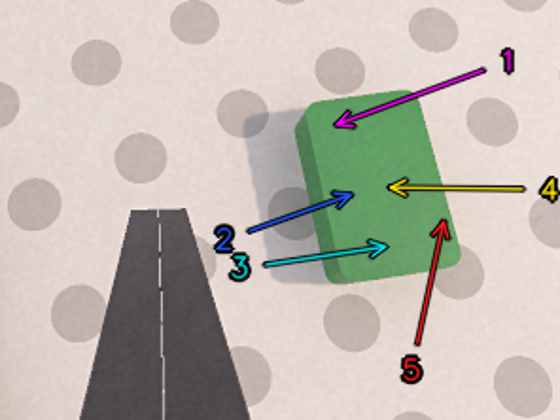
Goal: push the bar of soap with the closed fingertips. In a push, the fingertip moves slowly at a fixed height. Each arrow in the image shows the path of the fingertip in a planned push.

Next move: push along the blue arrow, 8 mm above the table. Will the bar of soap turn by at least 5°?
No
